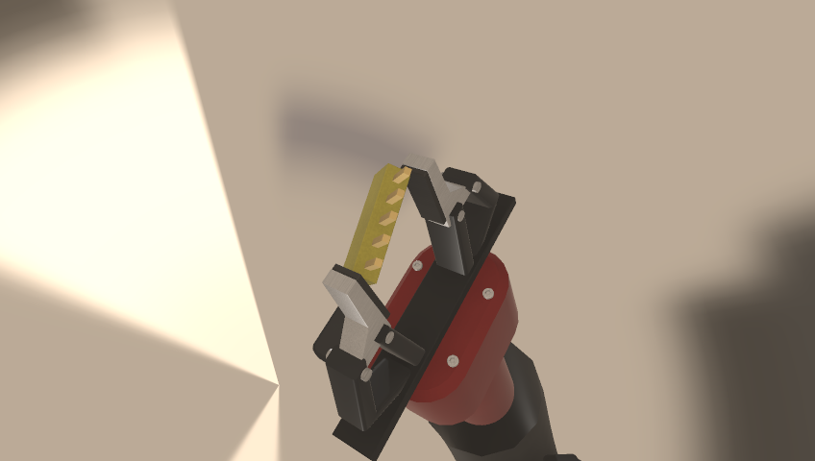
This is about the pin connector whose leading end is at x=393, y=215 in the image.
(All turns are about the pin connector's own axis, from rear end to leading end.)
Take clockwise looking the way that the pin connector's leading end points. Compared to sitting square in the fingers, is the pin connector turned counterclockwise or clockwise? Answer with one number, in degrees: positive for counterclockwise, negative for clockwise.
-15
